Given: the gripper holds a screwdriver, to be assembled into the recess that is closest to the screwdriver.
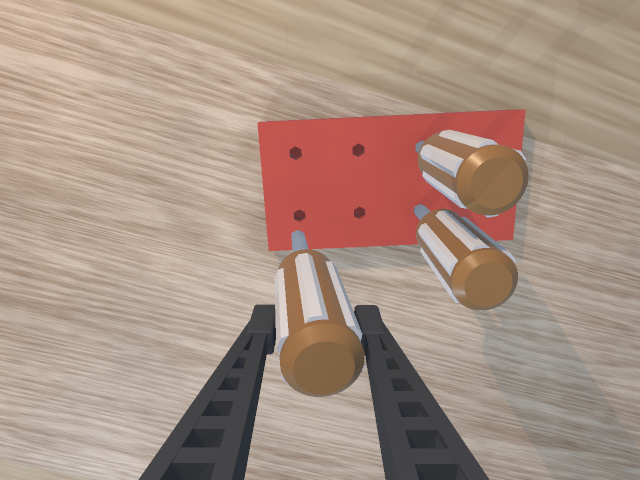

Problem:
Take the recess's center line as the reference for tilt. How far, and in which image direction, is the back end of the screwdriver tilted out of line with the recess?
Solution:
6° to the right

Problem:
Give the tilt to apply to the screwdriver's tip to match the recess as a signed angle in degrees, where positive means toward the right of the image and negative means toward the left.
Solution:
+6°

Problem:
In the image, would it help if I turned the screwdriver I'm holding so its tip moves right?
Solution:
Yes

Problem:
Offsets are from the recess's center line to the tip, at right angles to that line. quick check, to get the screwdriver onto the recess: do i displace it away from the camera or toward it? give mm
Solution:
toward the camera, 2.5 mm

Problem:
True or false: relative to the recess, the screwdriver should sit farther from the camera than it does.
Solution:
False

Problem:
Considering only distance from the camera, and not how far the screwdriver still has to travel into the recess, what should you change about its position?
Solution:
Move it closer to the camera
